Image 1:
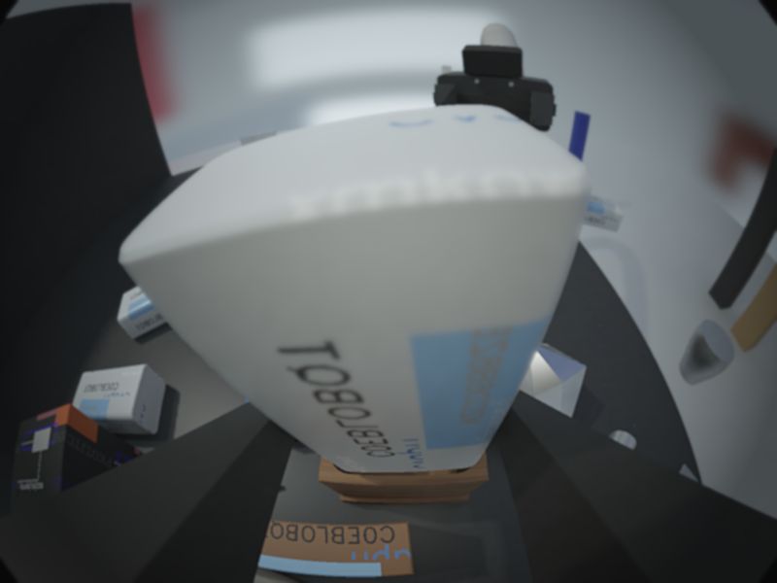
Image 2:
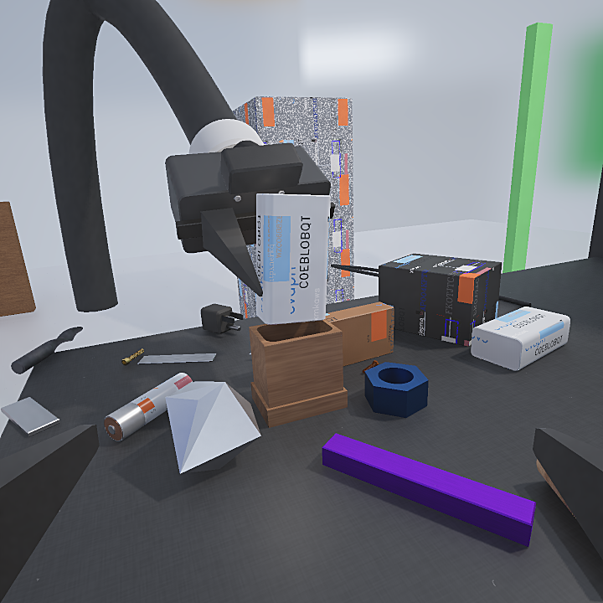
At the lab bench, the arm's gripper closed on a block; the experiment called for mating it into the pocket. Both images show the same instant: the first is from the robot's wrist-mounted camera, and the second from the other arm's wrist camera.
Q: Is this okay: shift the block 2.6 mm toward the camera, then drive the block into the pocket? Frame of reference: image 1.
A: Not yet. That move goes the wrong way. Tilt the block's tail end 5 degrees right, pivoting on its tip. Move the block 2.6 mm away from the camera. Then guide it straight in.
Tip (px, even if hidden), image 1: [407, 429]
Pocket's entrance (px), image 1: [403, 430]
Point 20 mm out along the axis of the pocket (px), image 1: [402, 407]
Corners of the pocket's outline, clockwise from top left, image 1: [338, 388], [468, 386], [478, 471], [328, 472]
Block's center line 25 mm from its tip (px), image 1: [396, 398]
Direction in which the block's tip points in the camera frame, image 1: [0.15, 0.70, 0.70]
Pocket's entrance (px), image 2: [294, 328]
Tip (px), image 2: [290, 317]
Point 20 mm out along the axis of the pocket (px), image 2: [292, 300]
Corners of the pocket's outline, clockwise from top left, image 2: [254, 327], [316, 316], [335, 330], [267, 343]
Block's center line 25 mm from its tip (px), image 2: [291, 281]
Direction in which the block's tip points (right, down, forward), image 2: [-0.03, 0.97, 0.24]
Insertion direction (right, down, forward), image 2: [0.05, 0.95, 0.30]
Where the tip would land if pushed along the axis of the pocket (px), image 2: [291, 327]
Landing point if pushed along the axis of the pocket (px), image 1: [407, 437]
